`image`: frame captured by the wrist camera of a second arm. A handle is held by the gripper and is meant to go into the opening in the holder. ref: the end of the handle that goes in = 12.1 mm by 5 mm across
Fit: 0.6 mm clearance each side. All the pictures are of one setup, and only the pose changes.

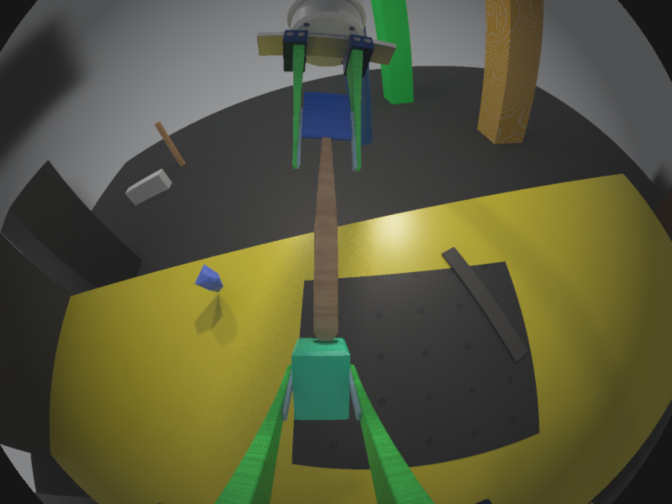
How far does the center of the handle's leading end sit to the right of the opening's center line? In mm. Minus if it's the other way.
0
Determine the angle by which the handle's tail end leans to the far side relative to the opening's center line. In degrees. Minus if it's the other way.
3.1
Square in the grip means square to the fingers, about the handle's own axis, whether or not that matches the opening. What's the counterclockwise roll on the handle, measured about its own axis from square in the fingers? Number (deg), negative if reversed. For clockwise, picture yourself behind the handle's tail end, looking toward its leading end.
0.0
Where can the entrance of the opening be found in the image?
(326,341)
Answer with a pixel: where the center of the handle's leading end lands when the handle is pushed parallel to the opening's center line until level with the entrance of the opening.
(325,343)
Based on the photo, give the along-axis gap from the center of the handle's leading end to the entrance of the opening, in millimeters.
2 mm

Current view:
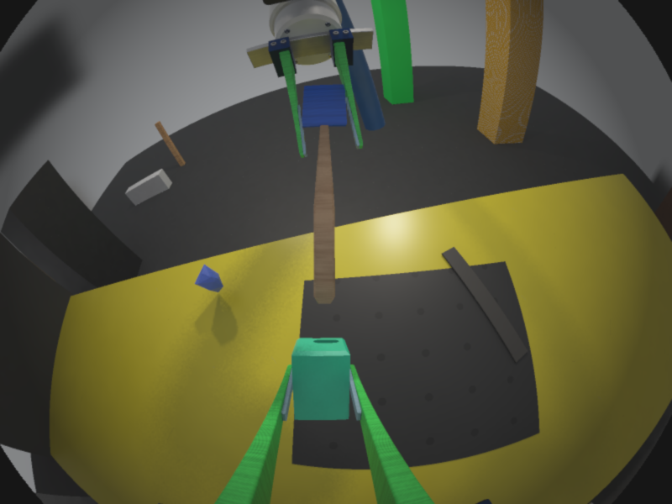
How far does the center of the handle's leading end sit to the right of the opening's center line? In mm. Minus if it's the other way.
-1
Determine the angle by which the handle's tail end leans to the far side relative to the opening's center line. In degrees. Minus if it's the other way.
0.0
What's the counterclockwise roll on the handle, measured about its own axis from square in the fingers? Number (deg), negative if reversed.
1.8
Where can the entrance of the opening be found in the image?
(326,341)
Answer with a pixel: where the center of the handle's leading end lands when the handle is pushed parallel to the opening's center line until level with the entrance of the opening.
(324,335)
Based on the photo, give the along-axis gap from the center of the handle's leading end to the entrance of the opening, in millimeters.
19 mm

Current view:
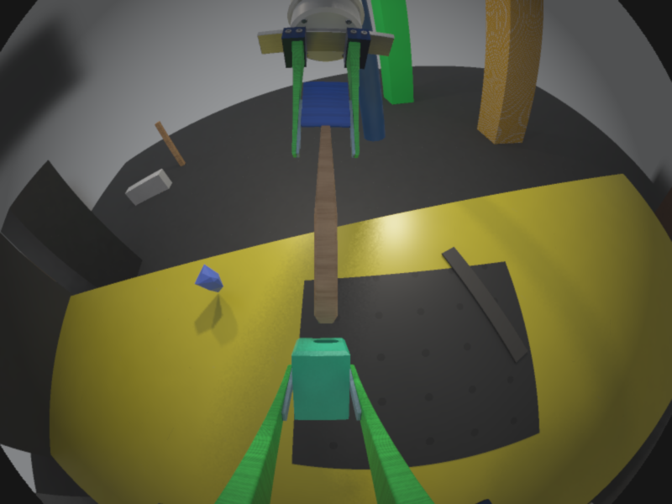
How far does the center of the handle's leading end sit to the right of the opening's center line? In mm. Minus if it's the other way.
0
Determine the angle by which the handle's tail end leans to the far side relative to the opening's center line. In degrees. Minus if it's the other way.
0.0
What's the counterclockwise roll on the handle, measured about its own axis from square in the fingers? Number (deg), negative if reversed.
0.0
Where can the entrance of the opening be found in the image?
(326,341)
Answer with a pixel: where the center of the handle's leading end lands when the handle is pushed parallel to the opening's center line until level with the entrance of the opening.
(326,341)
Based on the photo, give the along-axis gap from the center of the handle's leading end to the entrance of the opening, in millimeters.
10 mm
